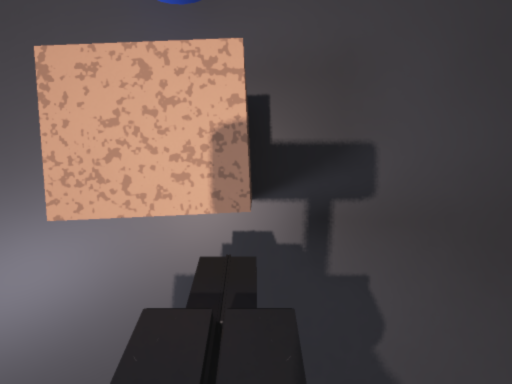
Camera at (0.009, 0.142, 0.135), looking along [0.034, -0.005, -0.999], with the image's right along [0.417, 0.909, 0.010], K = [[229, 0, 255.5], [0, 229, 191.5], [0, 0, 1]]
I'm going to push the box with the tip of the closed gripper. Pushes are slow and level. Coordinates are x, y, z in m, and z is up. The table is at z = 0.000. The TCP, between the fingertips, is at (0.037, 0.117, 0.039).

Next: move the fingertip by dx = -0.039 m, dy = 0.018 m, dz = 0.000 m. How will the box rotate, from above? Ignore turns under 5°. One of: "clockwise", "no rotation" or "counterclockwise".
counterclockwise

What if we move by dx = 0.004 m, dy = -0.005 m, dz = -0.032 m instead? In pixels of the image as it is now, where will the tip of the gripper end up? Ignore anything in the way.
(231, 257)

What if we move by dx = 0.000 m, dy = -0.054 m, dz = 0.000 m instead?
(114, 322)
